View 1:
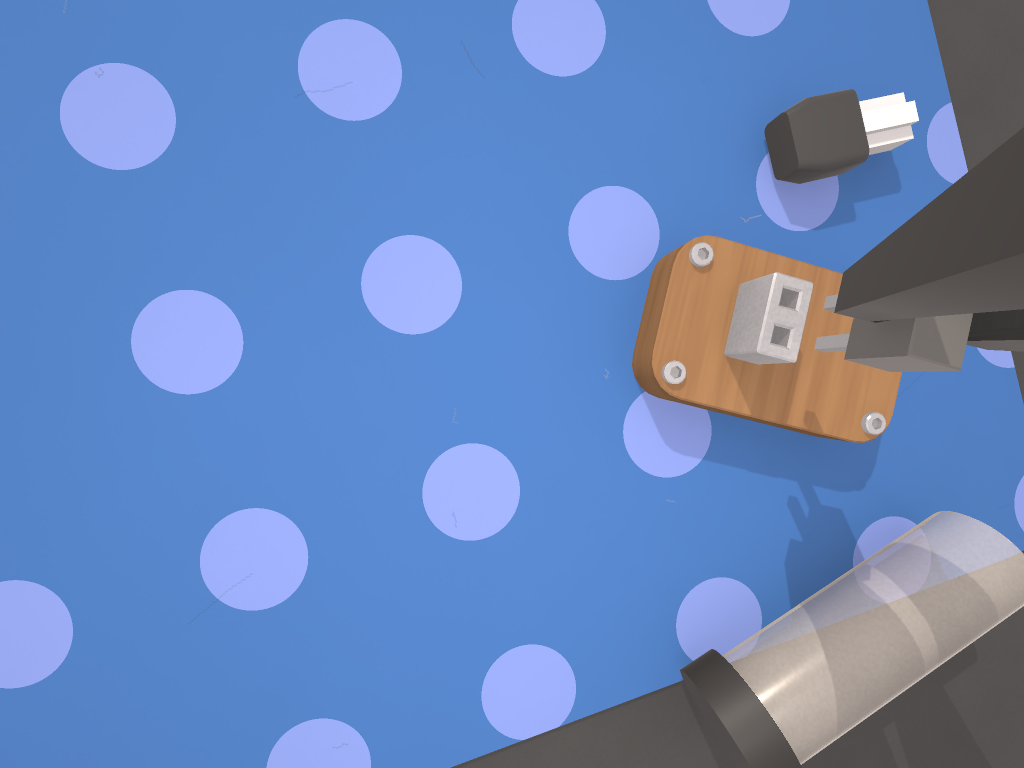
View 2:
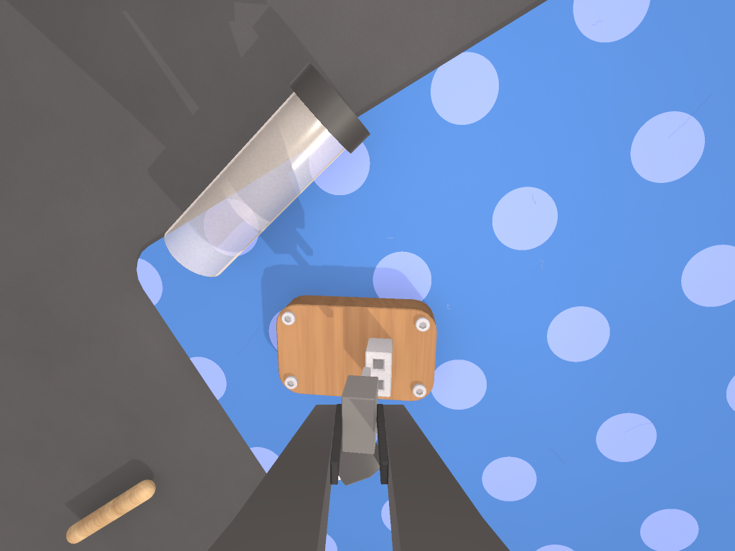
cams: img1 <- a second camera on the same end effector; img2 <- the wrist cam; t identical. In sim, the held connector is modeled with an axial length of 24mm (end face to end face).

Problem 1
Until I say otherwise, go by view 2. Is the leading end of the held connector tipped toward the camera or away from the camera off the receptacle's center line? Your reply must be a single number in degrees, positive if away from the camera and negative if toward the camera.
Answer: 0
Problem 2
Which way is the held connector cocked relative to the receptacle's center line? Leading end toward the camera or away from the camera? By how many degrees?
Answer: 0°
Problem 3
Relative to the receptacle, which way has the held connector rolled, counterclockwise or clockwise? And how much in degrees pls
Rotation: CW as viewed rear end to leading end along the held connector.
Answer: 0°
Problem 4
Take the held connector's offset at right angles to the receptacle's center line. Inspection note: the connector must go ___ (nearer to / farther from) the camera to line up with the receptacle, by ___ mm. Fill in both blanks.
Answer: Farther from, 1.2 mm
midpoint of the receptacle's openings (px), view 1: (786, 317)
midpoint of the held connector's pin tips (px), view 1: (825, 324)
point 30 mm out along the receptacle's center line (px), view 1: (924, 291)
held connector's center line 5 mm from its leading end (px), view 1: (846, 321)
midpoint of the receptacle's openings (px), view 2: (377, 375)
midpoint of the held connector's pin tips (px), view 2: (367, 381)
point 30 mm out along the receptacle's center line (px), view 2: (369, 429)
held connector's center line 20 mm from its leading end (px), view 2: (359, 418)
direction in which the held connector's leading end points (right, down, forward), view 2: [0.10, -0.23, 0.97]
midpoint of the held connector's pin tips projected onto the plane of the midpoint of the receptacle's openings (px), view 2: (369, 370)
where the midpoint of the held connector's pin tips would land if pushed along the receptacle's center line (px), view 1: (798, 328)
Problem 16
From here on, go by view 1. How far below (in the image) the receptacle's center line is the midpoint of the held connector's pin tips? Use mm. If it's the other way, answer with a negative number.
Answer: 2.7
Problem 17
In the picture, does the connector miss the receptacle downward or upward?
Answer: It misses downward in the picture.
